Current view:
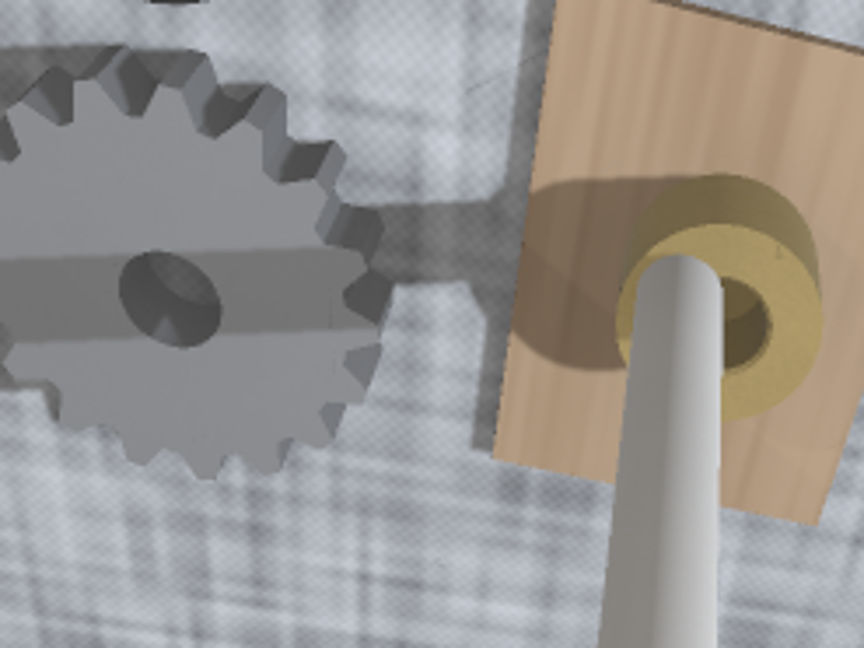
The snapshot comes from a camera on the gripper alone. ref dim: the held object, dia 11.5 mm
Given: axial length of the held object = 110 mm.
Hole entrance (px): [719, 328]
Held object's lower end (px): [679, 297]
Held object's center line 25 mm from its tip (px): [673, 391]
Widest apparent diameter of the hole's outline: 96 px
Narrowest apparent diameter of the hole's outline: 90 px
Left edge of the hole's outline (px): [671, 325]
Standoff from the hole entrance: 0.1 mm
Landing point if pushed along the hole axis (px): [679, 296]
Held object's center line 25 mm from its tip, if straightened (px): [673, 391]
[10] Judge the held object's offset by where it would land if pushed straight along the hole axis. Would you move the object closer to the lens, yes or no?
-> No
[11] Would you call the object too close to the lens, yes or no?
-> Yes
